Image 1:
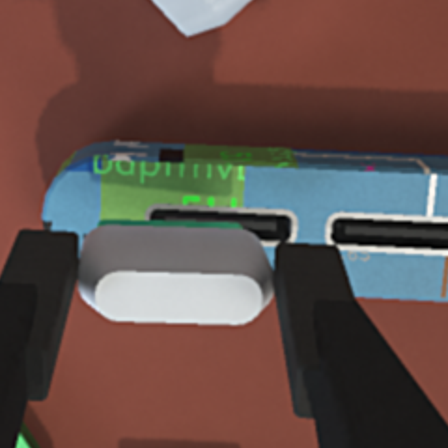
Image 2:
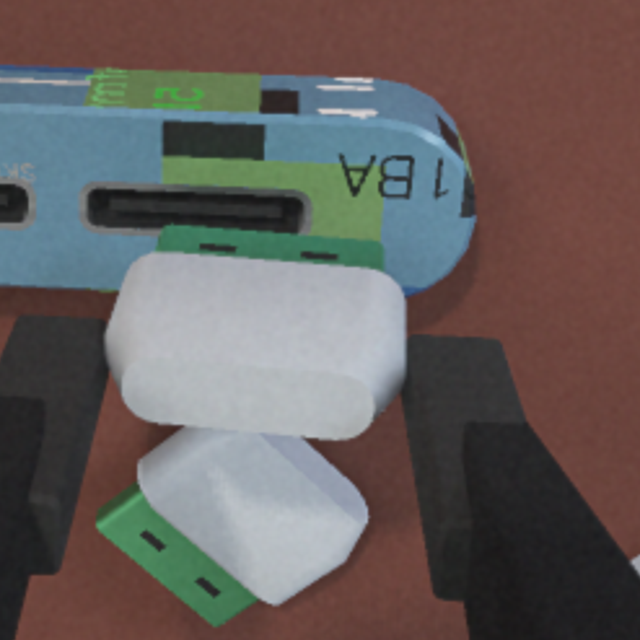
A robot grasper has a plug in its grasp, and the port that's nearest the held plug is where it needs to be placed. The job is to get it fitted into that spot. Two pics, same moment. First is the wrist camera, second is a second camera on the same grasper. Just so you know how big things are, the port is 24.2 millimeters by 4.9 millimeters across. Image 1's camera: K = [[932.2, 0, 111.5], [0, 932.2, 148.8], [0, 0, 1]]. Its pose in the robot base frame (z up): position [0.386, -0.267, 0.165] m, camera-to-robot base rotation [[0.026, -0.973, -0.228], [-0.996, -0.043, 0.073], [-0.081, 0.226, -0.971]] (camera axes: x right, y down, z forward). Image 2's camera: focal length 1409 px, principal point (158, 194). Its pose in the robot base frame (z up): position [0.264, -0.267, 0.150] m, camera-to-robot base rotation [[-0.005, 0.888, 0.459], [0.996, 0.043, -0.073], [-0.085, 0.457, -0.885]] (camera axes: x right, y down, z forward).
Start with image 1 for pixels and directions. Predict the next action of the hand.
Tilt the plug's back end 4 deg left, pivoting on its leading end. Move the plug 9 mm right and 1 mm to the far side. Then push it straight in.
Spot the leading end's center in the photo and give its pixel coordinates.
(169, 233)
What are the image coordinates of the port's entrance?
(220, 225)
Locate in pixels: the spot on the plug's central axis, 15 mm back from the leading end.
(173, 265)
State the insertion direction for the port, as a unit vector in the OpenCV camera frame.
[0.08, -0.23, 0.97]
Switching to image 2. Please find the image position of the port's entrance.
(194, 211)
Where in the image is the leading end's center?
(271, 249)
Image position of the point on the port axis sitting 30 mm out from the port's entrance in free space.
(174, 364)
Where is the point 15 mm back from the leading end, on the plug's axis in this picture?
(258, 324)
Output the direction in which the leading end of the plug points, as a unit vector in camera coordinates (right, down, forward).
[0.15, -0.45, 0.88]
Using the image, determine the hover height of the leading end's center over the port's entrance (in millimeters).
7 mm
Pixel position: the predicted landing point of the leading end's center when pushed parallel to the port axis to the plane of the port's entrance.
(272, 218)
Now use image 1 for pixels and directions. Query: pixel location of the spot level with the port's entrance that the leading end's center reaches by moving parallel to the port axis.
(170, 220)
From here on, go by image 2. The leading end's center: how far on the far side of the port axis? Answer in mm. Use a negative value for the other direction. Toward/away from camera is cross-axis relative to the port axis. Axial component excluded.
0
